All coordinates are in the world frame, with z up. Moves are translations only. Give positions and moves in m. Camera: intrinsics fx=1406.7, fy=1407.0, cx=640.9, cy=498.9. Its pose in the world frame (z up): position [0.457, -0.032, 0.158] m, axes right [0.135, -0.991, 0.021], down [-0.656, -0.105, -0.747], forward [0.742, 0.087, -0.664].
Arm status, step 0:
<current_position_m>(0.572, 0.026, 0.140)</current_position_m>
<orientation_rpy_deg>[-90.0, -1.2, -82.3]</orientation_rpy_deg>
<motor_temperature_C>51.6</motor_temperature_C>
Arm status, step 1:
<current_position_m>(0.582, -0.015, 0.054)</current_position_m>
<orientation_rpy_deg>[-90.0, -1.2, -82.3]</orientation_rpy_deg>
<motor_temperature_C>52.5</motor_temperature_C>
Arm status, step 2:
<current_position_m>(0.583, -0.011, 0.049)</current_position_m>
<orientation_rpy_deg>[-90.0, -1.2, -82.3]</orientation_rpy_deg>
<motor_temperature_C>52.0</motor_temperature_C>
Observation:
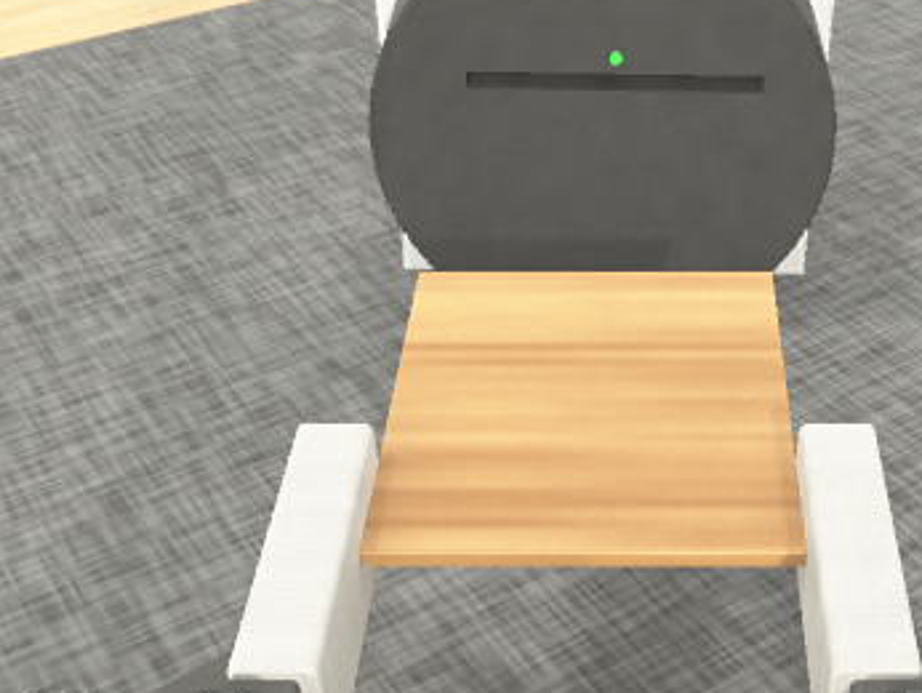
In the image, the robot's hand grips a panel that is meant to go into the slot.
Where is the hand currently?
(0.583, -0.011, 0.049)

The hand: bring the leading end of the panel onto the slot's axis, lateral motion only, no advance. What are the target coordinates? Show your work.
Now at (0.583, -0.011, 0.049)
Move by (0.000, -0.002, 0.004)
x: 0.583 + 0.000 = 0.583
y: -0.011 - 0.002 = -0.013
z: 0.049 + 0.004 = 0.053
Final answer: (0.583, -0.013, 0.053)

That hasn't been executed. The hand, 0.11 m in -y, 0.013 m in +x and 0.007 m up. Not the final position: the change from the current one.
(0.013, -0.110, 0.007)
